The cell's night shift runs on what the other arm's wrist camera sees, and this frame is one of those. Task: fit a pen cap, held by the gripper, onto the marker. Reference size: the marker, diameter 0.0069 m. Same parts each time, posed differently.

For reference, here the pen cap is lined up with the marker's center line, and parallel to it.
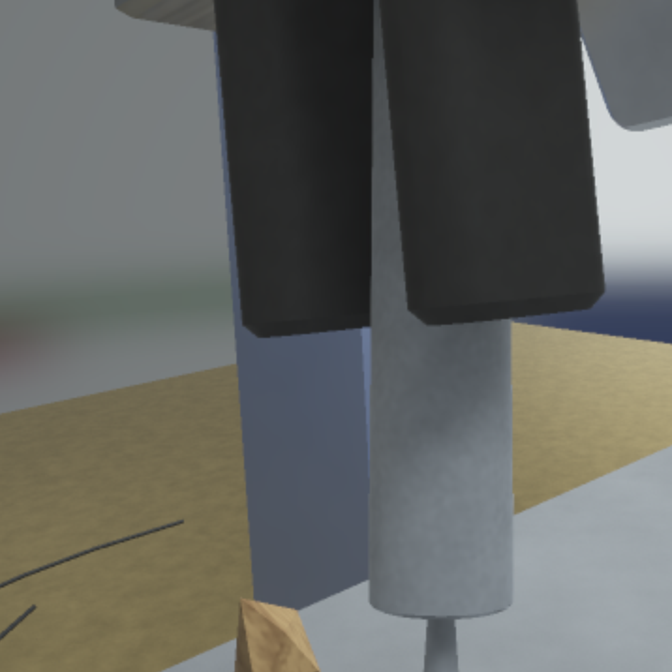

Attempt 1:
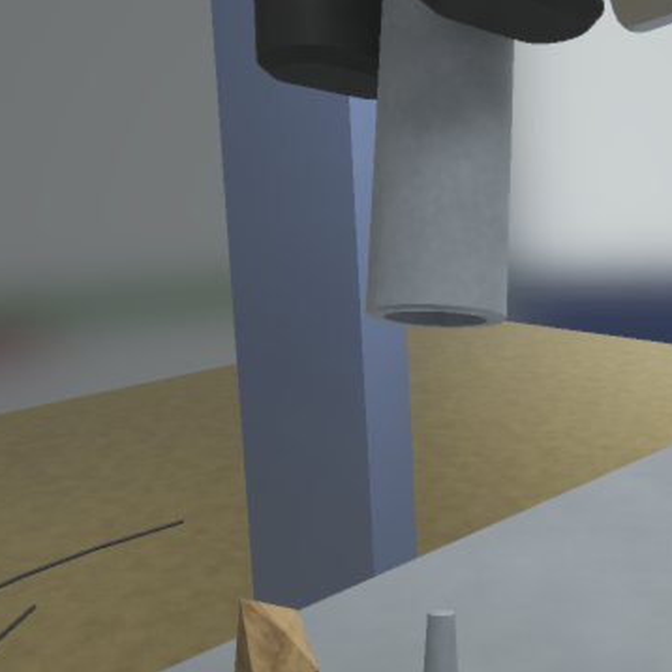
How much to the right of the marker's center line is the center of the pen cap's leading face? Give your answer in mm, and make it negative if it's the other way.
-0.4
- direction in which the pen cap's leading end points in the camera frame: [-0.04, 0.98, -0.17]

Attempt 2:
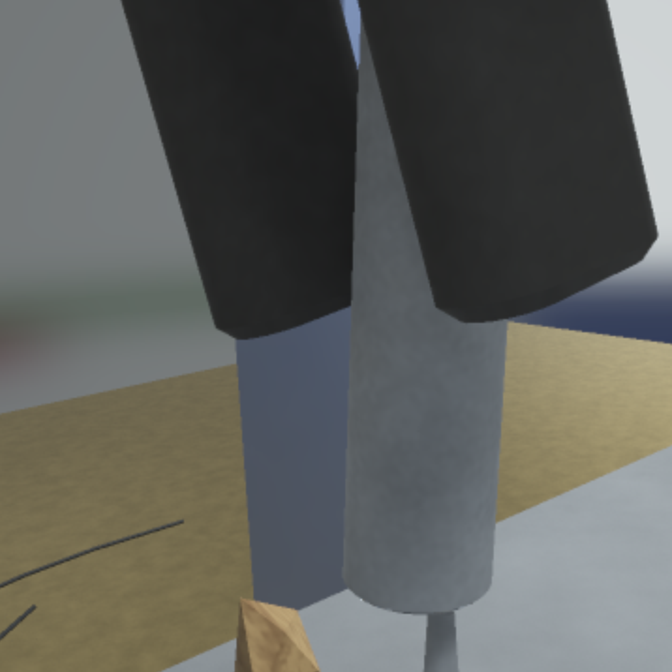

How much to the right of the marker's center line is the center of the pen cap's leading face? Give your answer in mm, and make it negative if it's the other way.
-1.8
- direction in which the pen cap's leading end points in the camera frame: [-0.05, 0.98, 0.17]

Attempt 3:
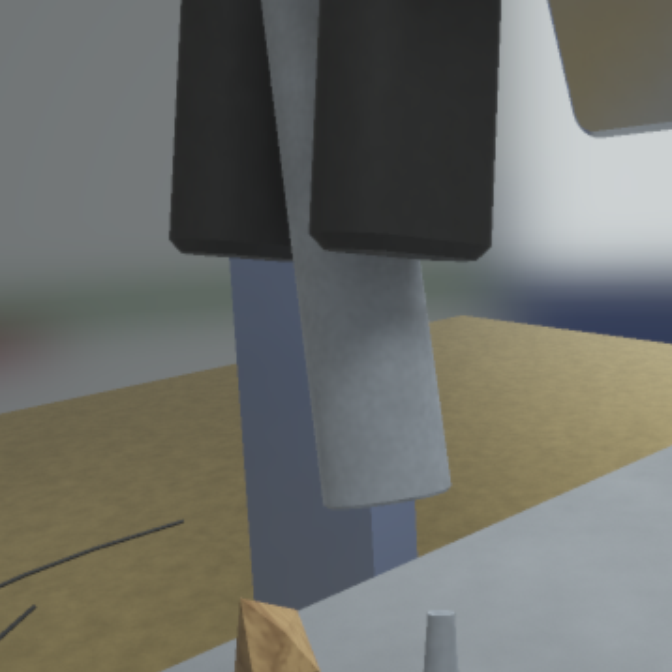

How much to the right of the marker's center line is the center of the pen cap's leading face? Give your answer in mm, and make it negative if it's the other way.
-4.3
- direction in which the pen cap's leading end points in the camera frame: [0.14, 0.98, -0.11]

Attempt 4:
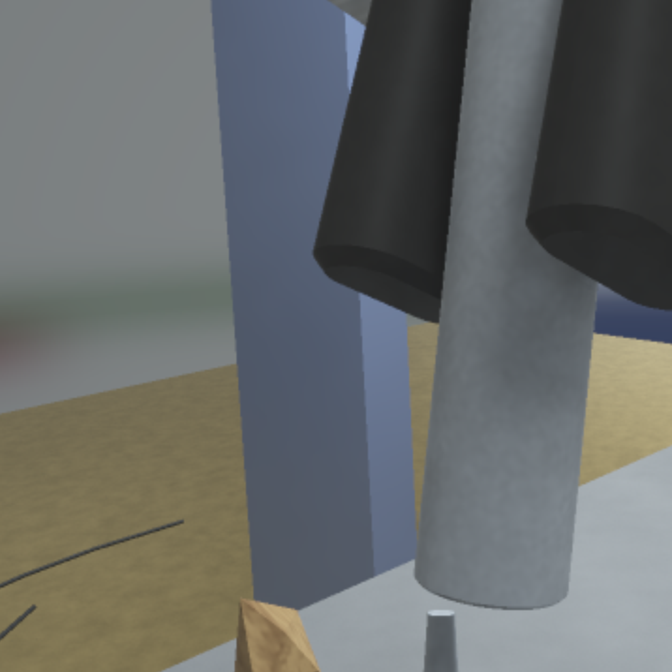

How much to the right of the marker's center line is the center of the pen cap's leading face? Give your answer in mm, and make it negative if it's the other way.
3.6
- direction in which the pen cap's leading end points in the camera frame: [-0.10, 0.99, -0.03]

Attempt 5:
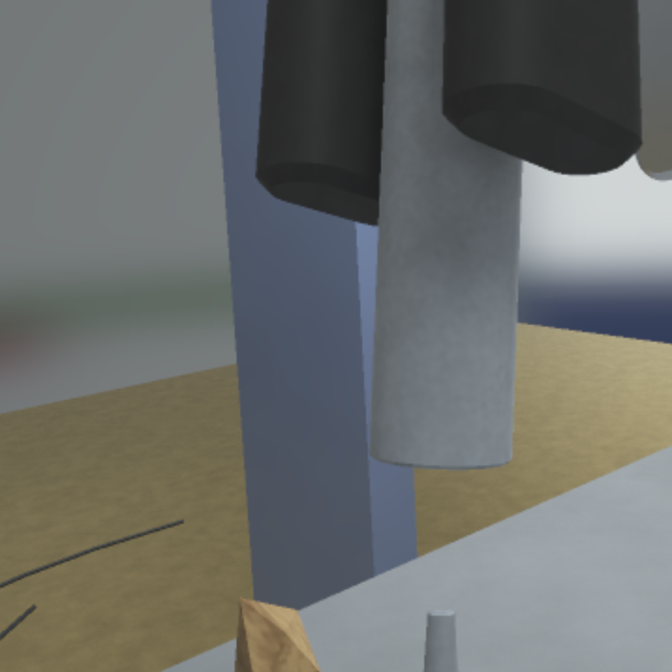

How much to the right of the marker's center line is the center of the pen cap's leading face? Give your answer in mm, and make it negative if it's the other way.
-0.1
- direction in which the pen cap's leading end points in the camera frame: [-0.04, 1.00, -0.03]
